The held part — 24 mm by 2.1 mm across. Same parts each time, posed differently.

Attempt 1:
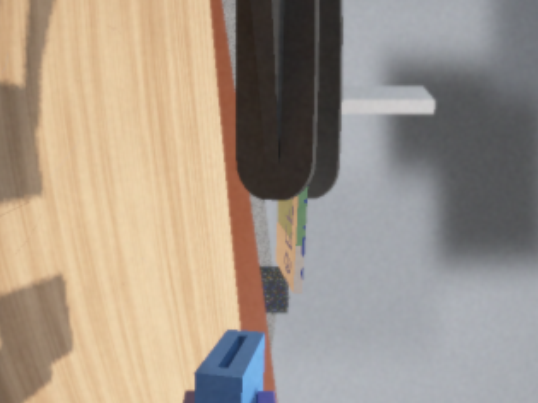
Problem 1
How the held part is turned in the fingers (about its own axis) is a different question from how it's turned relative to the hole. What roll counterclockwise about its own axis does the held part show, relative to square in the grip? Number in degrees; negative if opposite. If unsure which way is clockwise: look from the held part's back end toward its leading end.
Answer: 31.3
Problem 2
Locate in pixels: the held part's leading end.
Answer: x=287, y=276
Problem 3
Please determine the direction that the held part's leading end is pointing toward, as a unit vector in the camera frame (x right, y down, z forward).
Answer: [-0.01, 0.96, 0.30]
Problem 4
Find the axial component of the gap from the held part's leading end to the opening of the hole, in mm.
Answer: 22

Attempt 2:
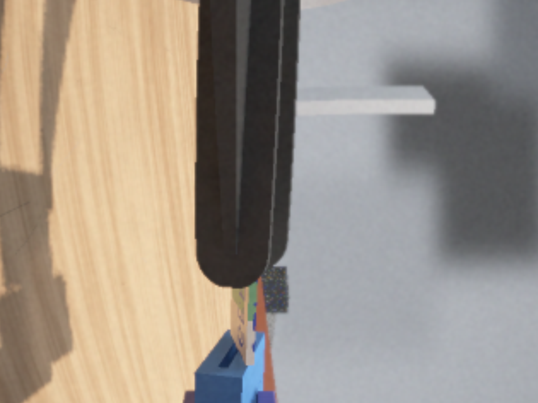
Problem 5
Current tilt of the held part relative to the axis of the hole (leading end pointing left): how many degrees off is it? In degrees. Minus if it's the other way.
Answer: 0.9
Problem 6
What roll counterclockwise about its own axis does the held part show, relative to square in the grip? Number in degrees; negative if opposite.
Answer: 26.2
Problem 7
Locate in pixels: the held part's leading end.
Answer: x=240, y=348
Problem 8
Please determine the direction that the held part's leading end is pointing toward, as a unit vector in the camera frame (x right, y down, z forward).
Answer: [-0.03, 0.99, 0.15]
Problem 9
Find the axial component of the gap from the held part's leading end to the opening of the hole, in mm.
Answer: 1

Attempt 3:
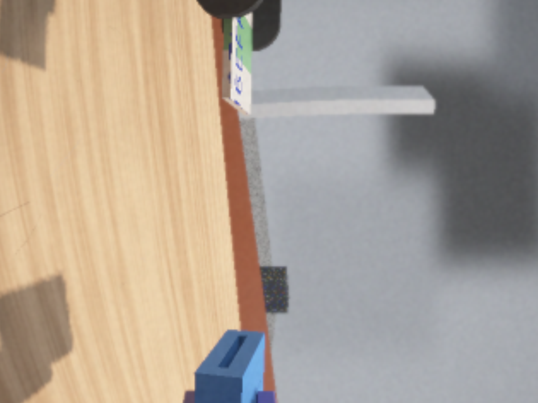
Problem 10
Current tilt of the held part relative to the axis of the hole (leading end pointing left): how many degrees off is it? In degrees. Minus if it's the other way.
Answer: 0.0
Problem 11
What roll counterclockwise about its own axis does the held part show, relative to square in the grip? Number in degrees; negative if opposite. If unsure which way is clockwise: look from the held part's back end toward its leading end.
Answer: 0.0
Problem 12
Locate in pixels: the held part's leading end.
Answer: x=237, y=107
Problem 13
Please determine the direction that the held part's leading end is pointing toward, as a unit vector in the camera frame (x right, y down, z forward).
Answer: [-0.02, 0.99, 0.15]
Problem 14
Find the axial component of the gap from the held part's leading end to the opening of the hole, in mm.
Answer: 65

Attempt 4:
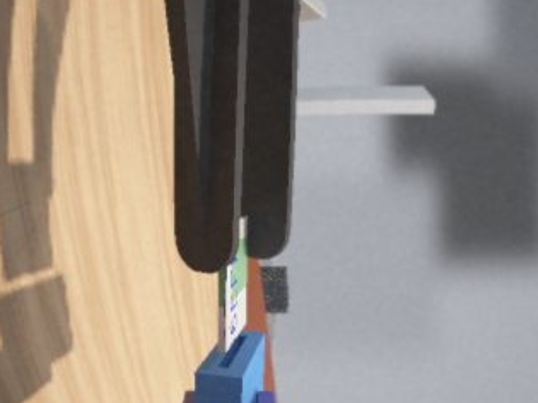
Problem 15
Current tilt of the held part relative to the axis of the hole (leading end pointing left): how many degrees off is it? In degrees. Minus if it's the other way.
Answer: 0.0
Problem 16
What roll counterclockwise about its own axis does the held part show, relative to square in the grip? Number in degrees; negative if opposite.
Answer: 21.8
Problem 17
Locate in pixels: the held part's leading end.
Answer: x=233, y=336
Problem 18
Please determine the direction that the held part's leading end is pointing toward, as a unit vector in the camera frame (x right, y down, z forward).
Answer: [-0.02, 0.99, 0.15]
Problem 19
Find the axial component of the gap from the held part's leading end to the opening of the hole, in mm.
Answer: 4

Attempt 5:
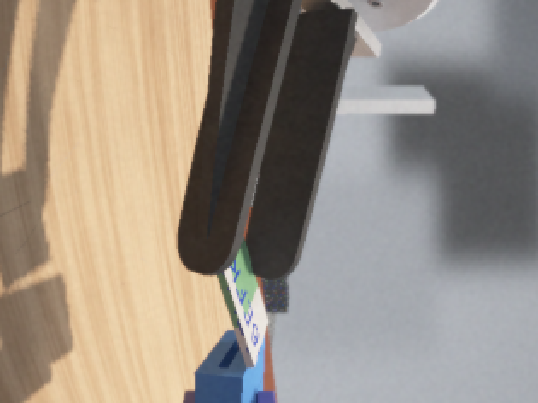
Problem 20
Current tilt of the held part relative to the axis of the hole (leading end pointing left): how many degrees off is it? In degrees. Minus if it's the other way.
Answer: -16.6
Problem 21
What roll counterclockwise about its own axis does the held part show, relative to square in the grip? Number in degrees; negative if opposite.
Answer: 22.5
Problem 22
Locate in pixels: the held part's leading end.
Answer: x=258, y=343
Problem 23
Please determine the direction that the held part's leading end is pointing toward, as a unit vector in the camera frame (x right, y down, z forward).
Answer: [0.27, 0.92, 0.27]
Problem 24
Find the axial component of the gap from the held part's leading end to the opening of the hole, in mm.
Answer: 3

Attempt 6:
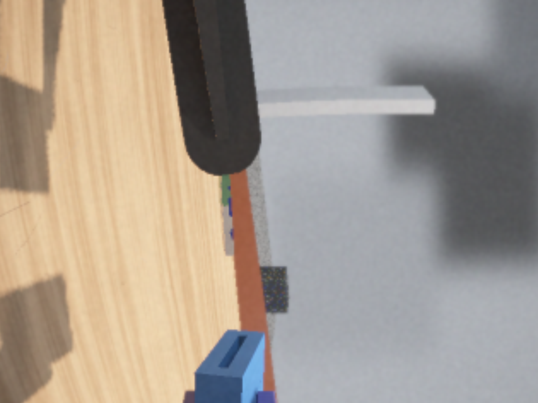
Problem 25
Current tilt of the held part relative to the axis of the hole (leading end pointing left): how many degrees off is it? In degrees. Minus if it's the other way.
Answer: -4.0
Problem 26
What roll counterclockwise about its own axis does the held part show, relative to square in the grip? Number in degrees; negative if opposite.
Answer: 0.0
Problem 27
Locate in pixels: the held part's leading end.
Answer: x=227, y=249
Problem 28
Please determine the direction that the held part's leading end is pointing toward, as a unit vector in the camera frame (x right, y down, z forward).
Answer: [0.05, 0.99, 0.14]
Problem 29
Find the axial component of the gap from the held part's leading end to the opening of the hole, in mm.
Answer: 28
